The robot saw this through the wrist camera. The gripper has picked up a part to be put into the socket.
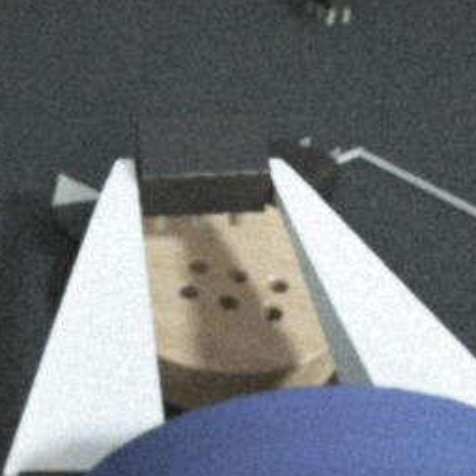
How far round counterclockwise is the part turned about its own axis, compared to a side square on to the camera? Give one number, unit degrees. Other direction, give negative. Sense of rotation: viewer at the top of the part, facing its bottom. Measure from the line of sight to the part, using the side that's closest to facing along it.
10.1
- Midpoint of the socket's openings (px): (233, 287)
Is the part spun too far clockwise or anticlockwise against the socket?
anticlockwise
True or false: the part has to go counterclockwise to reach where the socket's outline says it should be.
False.
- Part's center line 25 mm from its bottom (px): (200, 154)
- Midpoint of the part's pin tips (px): (196, 209)
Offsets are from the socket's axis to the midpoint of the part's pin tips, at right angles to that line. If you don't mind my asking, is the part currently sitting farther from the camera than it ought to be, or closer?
farther
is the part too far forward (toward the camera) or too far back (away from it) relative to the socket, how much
too far back, 25.1 mm
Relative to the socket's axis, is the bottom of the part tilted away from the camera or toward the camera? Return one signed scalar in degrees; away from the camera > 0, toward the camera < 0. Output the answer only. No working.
13.7
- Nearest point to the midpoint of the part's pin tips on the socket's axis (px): (236, 264)
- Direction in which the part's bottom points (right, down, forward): [0.06, 0.70, 0.72]
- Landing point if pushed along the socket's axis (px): (193, 230)
